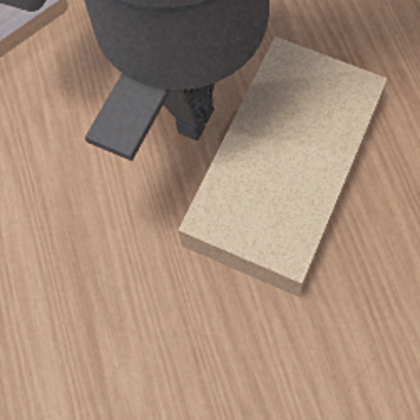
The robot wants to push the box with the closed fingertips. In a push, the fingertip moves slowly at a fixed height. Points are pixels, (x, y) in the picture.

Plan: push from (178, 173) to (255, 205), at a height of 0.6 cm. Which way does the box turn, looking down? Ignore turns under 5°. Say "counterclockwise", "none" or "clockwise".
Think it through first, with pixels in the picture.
In the picture, it goes mostly right.
The center of mass is at (286, 160). Projected to the push's height, it's at (286, 165).
The push's line passes below the center of mass.
Pushing right, below the center of mass, turns it counterclockwise.
Answer: counterclockwise
